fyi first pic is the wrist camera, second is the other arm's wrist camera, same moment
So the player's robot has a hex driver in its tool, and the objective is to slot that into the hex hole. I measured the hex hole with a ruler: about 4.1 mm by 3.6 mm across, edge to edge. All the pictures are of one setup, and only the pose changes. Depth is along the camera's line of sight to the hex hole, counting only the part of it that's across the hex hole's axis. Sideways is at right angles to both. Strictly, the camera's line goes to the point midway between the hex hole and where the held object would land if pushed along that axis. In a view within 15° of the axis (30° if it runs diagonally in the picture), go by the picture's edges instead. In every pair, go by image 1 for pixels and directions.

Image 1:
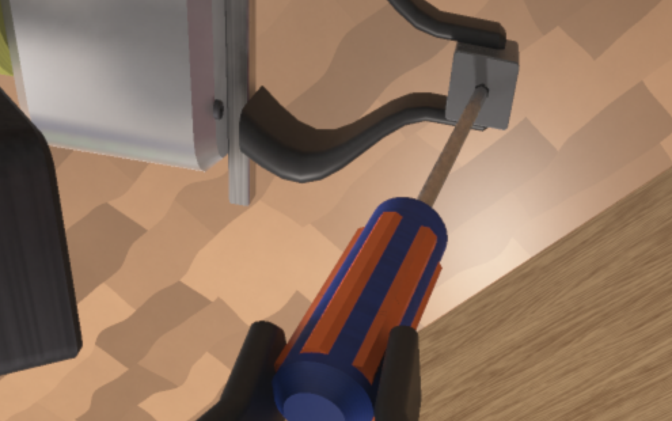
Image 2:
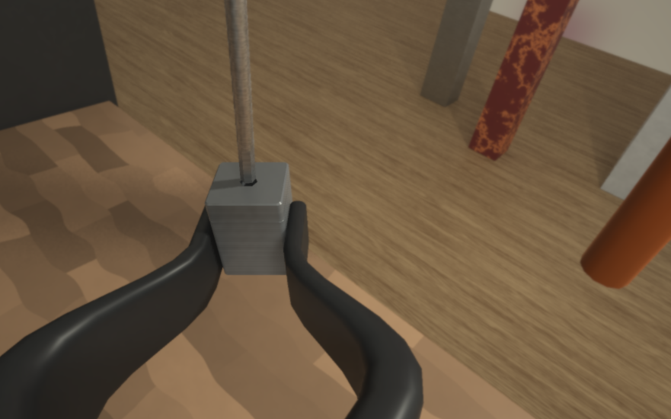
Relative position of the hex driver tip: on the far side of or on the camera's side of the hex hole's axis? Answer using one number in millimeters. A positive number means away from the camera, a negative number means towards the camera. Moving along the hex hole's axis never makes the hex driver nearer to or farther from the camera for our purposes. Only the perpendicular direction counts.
0
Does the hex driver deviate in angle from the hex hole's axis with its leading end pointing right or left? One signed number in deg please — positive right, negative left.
+8.6
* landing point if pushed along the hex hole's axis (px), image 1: (481, 91)
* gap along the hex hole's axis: 1 mm

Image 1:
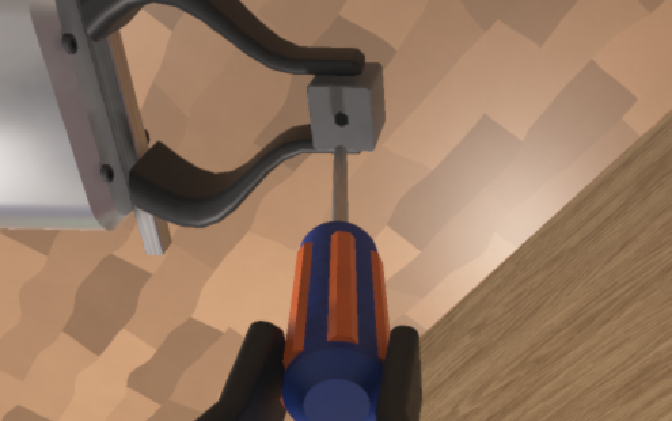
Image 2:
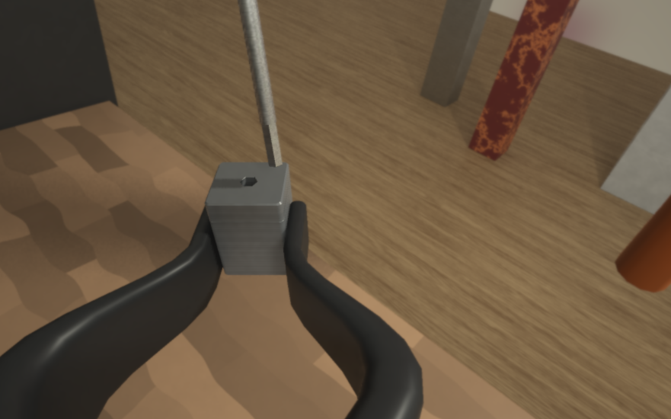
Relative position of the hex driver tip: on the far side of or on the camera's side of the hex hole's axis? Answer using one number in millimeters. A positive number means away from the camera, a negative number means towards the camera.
+6
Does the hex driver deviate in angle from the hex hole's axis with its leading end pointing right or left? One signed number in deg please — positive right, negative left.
-6.5
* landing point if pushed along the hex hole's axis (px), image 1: (343, 144)
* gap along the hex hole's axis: 5 mm

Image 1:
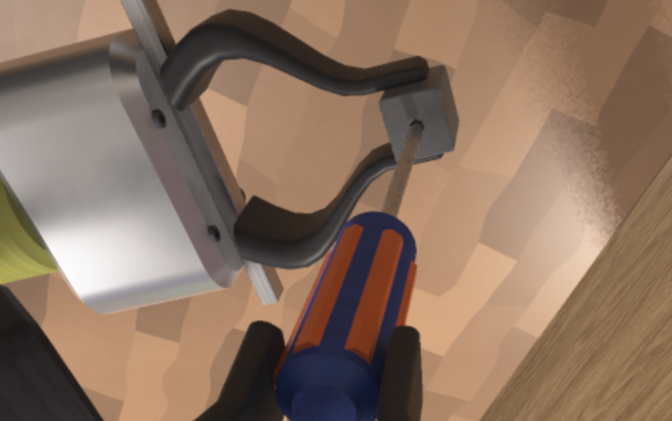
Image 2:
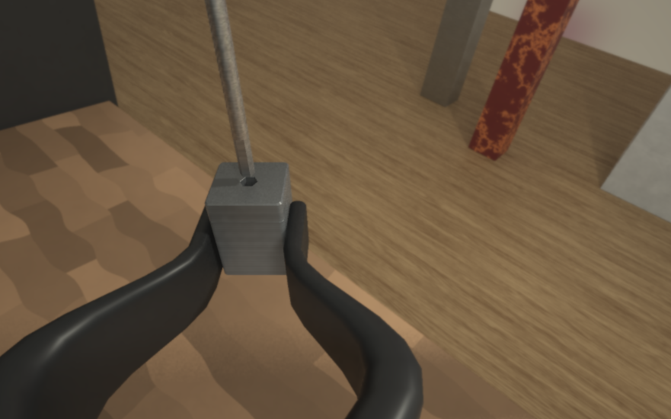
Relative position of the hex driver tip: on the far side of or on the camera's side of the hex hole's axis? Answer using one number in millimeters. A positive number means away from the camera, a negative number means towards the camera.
0
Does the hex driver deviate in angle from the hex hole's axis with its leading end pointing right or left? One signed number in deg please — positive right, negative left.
+0.2
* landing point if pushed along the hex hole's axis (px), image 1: (417, 126)
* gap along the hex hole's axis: 2 mm

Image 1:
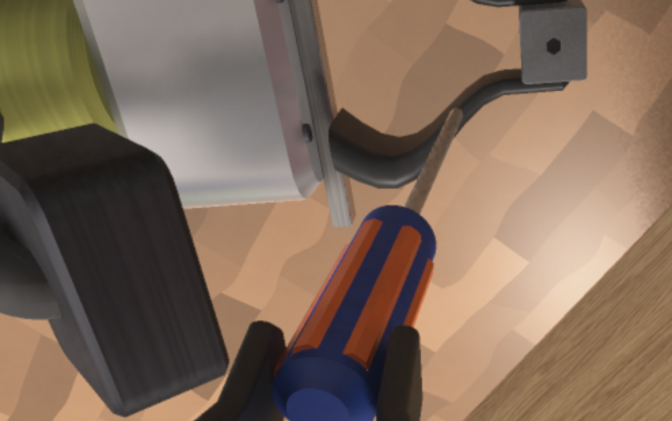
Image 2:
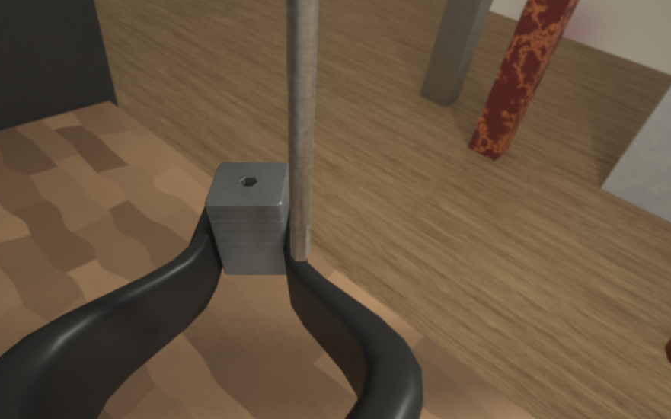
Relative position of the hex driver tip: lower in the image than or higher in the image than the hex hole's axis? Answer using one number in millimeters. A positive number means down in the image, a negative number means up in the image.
+16
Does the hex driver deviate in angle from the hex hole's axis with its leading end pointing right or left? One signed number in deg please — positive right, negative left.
+5.8
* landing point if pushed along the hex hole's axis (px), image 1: (457, 111)
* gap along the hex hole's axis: 2 mm
